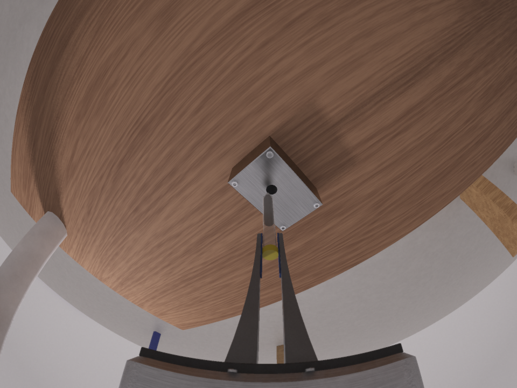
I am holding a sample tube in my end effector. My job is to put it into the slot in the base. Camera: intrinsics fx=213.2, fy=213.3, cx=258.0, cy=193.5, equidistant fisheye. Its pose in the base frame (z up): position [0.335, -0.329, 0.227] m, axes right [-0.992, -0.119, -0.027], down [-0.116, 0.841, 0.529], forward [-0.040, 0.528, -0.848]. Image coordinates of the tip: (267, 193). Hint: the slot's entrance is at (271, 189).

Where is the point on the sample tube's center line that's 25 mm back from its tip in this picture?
(268, 208)

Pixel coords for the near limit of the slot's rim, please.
(271, 184)

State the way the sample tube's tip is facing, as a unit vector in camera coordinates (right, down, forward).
[0.01, -0.56, 0.83]

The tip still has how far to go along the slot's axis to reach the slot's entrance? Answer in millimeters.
6 mm

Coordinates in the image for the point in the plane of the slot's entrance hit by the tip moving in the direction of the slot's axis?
(267, 190)

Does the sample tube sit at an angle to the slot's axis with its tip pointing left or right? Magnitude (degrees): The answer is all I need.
0.9 degrees left

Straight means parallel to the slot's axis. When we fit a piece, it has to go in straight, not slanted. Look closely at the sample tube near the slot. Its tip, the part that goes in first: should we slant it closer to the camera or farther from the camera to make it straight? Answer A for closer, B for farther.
B

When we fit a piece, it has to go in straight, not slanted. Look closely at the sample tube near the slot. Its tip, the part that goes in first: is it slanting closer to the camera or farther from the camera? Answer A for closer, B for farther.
A

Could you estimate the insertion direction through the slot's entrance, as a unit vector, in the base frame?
[0.00, 0.00, -1.00]

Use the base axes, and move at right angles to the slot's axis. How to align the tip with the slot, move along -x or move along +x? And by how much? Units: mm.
4 mm -x

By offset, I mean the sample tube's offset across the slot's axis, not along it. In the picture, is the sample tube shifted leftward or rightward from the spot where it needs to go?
It's shifted leftward.

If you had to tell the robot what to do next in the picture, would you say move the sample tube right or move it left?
I'd say move it right.
